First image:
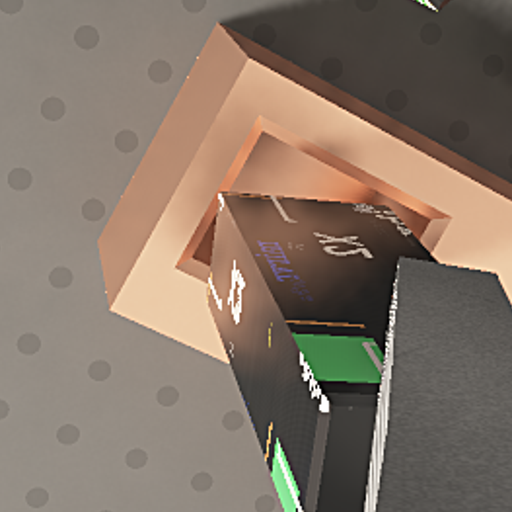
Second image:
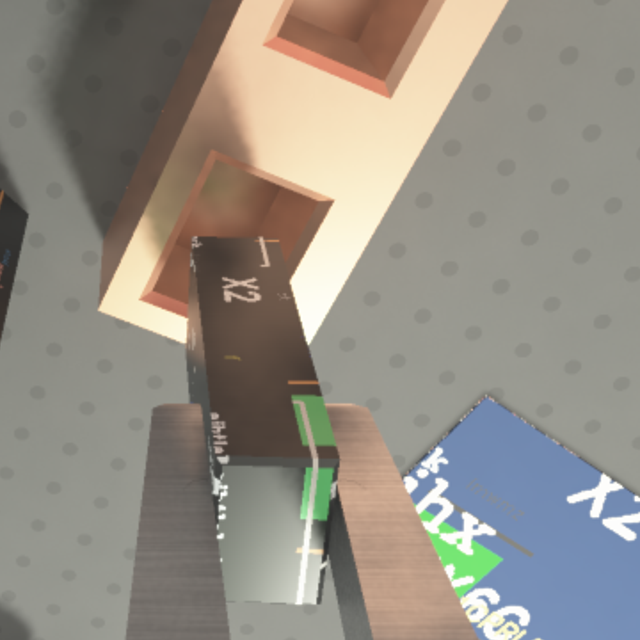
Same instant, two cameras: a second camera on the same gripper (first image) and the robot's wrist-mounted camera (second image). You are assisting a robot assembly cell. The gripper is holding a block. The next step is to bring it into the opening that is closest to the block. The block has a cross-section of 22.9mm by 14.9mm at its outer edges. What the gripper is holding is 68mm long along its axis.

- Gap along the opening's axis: 8.5 mm
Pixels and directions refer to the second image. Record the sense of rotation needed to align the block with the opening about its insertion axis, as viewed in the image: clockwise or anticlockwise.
clockwise
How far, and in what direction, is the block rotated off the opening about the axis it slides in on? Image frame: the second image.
21.9 degrees counterclockwise
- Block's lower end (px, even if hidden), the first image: (296, 250)
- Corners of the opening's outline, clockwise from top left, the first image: (264, 133), (435, 223), (365, 343), (193, 262)
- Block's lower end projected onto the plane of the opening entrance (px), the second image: (226, 273)
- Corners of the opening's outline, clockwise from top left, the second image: (216, 162), (320, 205), (250, 333), (152, 295)
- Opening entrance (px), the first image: (316, 242)
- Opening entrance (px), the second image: (234, 251)
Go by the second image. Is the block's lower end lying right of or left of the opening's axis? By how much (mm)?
Left, 2.1 mm
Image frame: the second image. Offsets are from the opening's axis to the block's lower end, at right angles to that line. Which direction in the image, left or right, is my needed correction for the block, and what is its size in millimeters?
Right, 2.1 mm
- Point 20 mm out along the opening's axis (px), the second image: (243, 300)
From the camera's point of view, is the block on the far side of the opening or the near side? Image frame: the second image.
The far side
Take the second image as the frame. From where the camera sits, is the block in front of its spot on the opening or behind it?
behind
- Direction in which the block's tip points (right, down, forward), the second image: [0.06, -0.46, 0.89]
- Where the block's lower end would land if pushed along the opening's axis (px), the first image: (285, 232)
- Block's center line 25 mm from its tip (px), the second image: (241, 364)
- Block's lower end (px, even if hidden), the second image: (230, 294)
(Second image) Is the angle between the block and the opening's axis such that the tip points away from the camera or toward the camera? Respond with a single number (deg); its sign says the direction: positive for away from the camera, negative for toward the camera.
0.0
